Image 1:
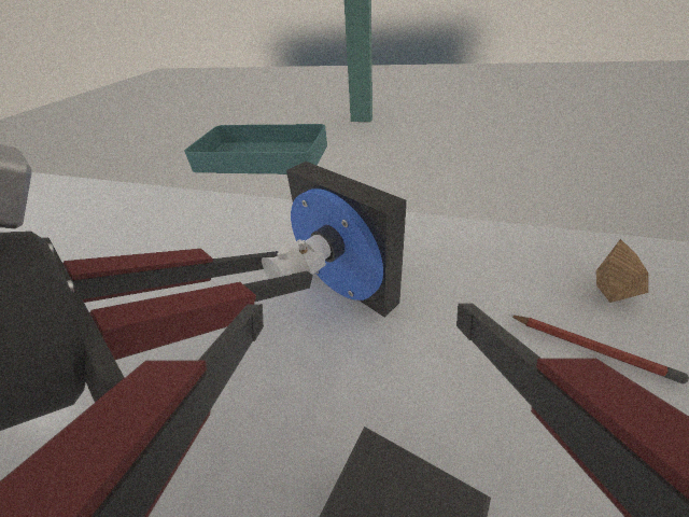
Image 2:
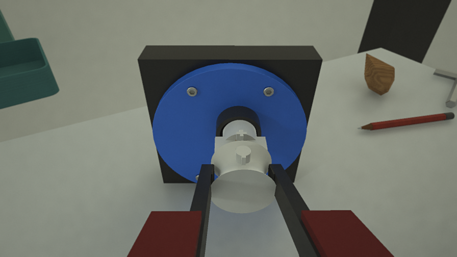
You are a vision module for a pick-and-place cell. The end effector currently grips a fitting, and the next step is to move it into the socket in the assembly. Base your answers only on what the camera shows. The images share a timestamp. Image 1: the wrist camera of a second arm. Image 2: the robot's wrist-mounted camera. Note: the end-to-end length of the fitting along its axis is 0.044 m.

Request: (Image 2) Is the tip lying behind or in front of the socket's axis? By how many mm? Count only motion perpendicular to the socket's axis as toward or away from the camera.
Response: 2 mm in front
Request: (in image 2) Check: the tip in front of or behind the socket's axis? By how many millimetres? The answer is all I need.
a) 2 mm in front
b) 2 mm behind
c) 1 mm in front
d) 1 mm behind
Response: a
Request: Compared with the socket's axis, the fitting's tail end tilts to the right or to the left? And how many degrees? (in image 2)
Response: 0 degrees
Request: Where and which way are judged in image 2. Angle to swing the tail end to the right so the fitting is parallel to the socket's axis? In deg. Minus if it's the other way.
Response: 0
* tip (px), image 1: (322, 245)
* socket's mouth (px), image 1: (322, 247)
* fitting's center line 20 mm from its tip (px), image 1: (301, 259)
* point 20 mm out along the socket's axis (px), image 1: (302, 260)
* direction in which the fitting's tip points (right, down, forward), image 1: [0.70, -0.51, 0.51]
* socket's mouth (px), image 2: (238, 135)
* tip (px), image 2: (239, 132)
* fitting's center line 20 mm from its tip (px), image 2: (240, 156)
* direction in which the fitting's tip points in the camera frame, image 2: [-0.01, -0.61, 0.79]
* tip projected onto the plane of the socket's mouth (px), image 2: (239, 132)
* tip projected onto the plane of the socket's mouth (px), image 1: (322, 245)
